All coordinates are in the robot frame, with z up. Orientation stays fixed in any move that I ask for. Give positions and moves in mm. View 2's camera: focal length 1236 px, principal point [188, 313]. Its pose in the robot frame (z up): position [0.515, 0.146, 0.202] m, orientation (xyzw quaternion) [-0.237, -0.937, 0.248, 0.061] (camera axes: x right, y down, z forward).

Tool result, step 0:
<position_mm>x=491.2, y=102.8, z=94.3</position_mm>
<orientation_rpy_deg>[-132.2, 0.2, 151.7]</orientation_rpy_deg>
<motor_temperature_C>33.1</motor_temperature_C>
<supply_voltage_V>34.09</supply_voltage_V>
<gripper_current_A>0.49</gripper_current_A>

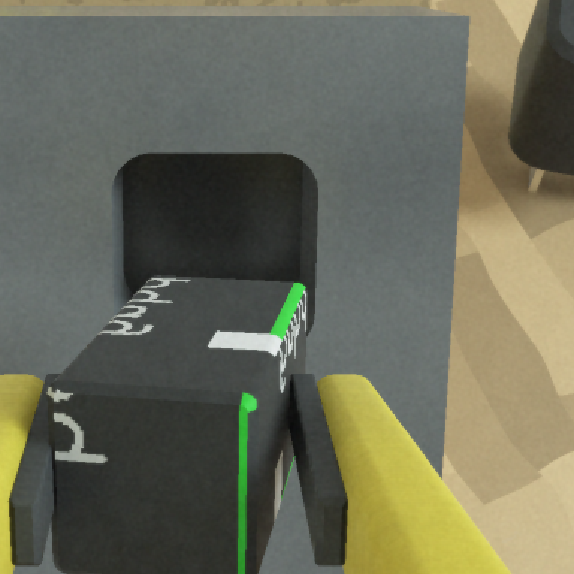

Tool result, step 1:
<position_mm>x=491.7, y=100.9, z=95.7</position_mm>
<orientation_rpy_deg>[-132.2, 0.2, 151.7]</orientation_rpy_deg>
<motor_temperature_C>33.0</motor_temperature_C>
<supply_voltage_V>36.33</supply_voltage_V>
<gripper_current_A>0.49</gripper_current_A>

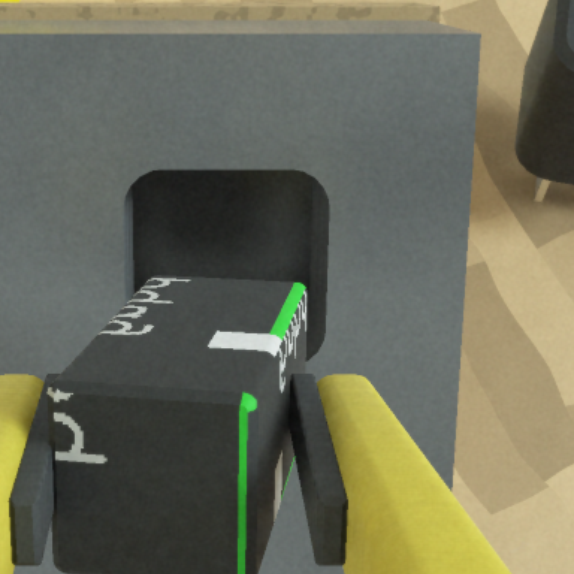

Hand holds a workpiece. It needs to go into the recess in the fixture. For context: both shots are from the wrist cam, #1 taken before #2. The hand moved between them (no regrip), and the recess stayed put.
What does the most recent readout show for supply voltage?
36.33 V
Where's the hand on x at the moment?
491.7 mm
